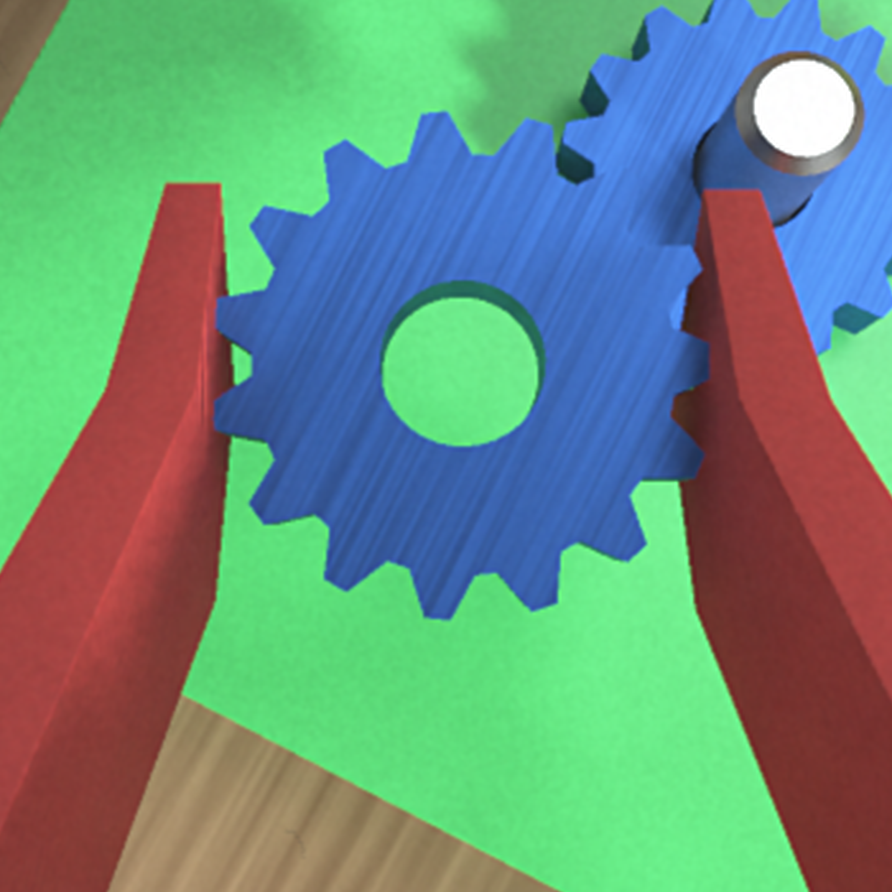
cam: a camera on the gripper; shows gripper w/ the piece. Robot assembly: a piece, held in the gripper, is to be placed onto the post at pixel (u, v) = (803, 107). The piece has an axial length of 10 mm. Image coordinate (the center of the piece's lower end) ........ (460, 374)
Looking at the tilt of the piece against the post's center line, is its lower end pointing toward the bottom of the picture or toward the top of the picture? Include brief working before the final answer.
Lower end at (460, 374)
10 mm back along its center line: (462, 363)
If it were straight, that would be at (465, 355)
The difference has a component of 7.9 px toward the bottom of the picture
At about 13.55 px/mm, that's 7.9 / 13.55 = 0.6 mm
Its rear end leans asin(0.6 / 10) = 3° that way, so its lower end points toward the top of the picture
=> up
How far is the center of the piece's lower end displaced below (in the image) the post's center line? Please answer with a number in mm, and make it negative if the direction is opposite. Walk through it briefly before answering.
Lower end at (460, 374), post at (803, 107)
Gap along the axis ≈ 9.9 mm
Pushed straight on, it lands at (455, 391)
Its miss has a component of 282.0 px toward the bottom of the picture
Scale that way ≈ 11.61 px/mm
Offset = 282.0 / 11.61 = 24.3 mm
=> 24.3
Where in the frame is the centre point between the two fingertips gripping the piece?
(456, 299)
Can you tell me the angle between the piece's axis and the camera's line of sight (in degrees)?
5 deg
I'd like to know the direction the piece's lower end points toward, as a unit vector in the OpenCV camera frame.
[0.04, 0.09, 1.00]
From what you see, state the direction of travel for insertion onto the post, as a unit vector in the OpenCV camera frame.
[0.02, 0.15, 0.99]
